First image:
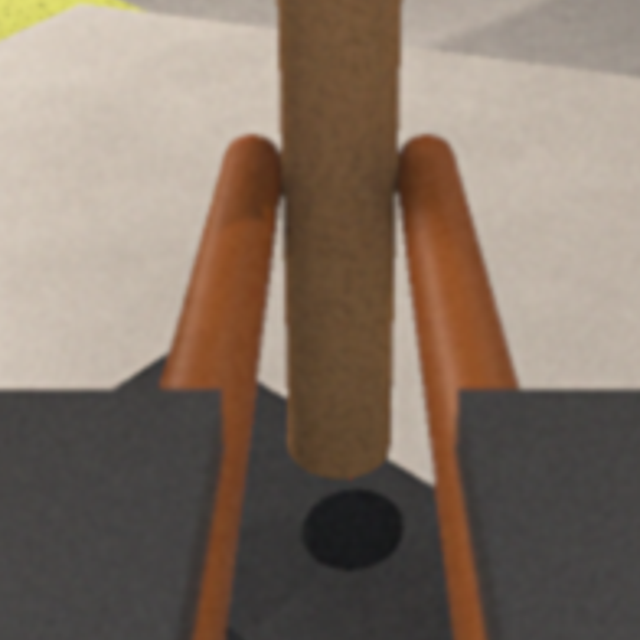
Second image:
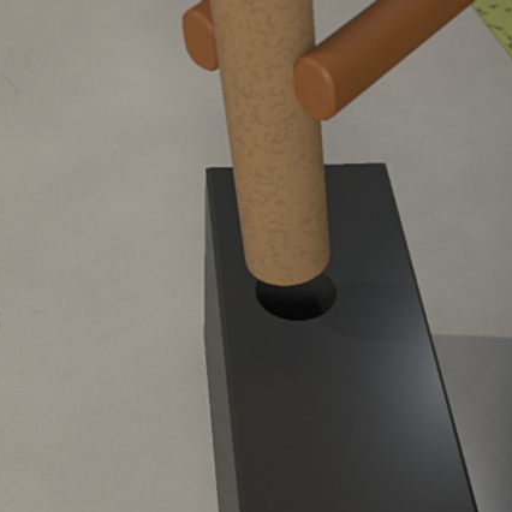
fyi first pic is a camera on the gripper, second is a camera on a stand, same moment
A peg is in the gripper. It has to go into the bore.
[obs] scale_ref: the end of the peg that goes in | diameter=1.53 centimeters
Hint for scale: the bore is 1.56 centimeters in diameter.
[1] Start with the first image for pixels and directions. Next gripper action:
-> Swing the peg's top 6° left and 4° to the near side, pivoting on its bottom. Shift the peg 4.4 mm to the near side. Then push it straight in.

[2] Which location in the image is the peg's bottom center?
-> [339, 447]

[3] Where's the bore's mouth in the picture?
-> [352, 527]

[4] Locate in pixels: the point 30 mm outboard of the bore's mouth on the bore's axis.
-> [332, 372]

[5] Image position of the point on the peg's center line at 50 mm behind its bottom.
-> [339, 134]

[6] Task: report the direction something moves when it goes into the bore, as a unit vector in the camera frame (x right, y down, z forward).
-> [0.10, 0.88, 0.47]

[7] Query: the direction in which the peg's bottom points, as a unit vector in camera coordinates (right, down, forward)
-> [0.00, 0.92, 0.40]

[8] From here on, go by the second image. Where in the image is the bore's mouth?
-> [295, 291]

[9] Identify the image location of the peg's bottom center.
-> [288, 258]

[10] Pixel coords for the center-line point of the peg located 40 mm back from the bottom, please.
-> [269, 75]

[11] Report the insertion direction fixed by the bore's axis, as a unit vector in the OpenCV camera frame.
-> [-0.06, 0.71, 0.71]

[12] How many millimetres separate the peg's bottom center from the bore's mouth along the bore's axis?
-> 12.2 mm

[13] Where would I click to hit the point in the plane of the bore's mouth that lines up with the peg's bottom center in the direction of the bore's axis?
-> [284, 305]

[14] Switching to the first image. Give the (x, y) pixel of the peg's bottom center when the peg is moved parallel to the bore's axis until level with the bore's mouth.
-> [347, 506]
